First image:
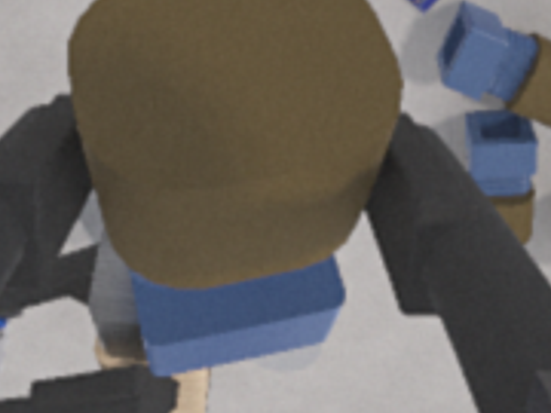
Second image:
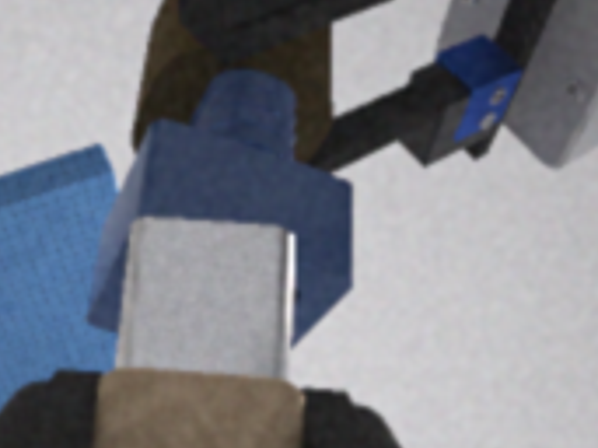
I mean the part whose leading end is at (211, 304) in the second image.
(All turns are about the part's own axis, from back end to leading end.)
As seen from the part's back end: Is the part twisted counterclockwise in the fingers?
Yes
